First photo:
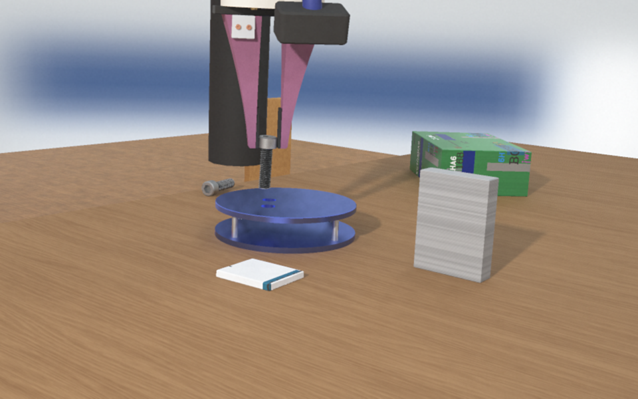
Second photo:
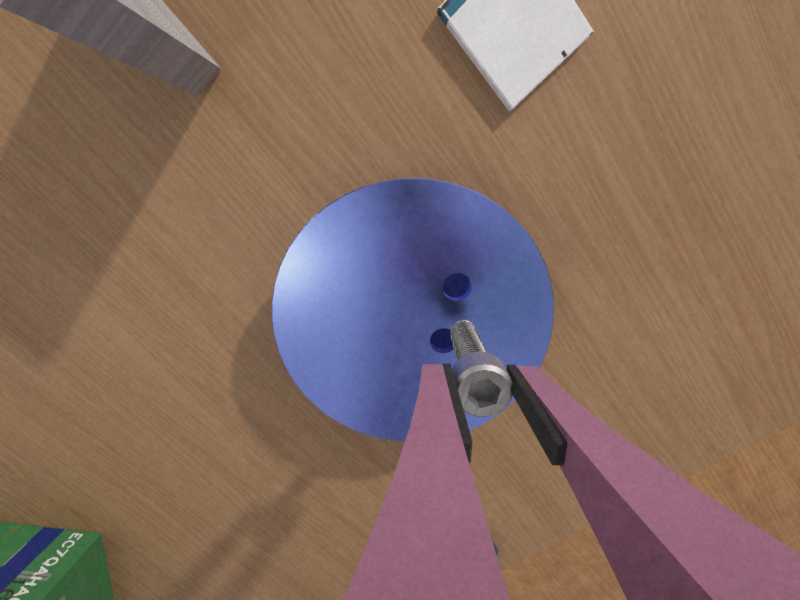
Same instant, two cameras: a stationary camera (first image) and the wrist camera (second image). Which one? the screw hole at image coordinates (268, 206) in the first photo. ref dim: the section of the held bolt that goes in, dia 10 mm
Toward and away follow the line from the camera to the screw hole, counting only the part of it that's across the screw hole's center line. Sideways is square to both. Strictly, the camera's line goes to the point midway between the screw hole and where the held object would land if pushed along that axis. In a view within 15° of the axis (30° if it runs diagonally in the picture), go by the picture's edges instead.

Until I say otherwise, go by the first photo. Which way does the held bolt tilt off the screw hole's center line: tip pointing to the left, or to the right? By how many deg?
Left, 2°

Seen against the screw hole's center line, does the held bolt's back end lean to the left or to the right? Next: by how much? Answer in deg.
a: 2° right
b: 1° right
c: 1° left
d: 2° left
a

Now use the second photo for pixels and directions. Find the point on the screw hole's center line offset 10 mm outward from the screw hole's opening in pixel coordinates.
(461, 294)

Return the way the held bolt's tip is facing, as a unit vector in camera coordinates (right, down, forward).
[0.05, -0.28, 0.96]

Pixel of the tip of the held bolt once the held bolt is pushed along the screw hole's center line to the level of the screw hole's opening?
(458, 320)

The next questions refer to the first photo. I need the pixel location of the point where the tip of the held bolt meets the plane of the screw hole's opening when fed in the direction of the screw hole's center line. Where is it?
(263, 202)

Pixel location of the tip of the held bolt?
(264, 188)

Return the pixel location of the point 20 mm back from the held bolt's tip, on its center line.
(265, 164)

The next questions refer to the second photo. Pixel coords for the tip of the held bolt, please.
(463, 331)

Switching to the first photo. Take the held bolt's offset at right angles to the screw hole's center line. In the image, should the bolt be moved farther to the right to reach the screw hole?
Yes

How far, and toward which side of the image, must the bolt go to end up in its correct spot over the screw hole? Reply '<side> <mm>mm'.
right 4mm

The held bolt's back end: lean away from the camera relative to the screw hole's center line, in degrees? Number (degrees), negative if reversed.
-1

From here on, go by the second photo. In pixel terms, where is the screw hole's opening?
(457, 287)

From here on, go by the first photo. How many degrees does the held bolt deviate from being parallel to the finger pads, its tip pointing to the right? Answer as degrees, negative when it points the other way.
-2

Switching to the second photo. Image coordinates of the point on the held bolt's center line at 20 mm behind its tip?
(471, 355)

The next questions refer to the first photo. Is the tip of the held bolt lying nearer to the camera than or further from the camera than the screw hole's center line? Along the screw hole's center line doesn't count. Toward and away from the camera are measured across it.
Further

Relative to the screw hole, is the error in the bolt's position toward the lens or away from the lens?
Away from the lens

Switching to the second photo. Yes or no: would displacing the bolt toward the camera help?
Yes

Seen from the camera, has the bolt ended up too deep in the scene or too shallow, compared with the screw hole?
Too deep
